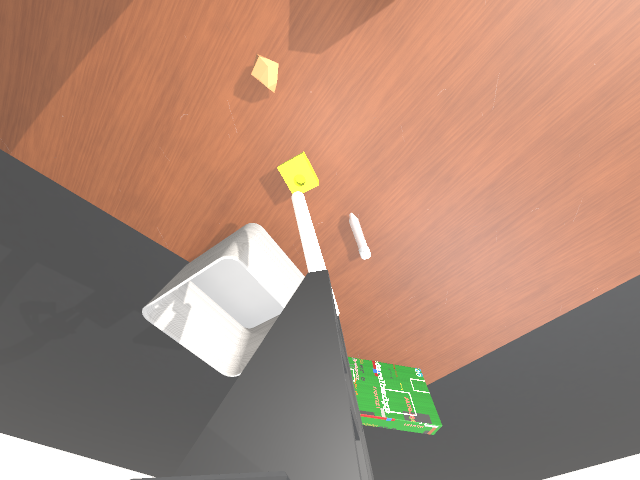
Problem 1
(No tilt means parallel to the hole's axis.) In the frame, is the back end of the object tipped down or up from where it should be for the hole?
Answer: down

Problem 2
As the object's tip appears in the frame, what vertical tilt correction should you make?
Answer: Tip tilted down

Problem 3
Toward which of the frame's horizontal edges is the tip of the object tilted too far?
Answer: Toward the top edge

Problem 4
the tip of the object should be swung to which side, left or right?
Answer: right

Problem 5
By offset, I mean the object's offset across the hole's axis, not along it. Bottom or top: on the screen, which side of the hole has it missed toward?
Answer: bottom

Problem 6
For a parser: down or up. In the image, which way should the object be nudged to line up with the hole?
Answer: up

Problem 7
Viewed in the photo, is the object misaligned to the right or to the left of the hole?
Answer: Right
